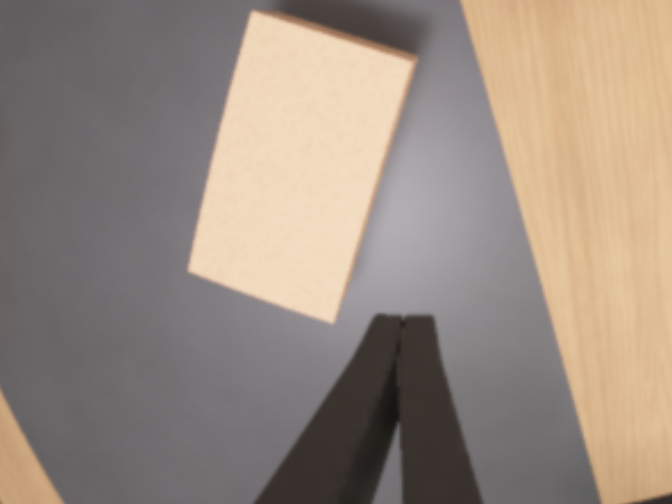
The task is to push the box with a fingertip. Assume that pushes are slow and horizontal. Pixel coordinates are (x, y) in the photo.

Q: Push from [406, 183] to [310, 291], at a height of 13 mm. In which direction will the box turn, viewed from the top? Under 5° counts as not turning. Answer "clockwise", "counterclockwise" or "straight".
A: clockwise
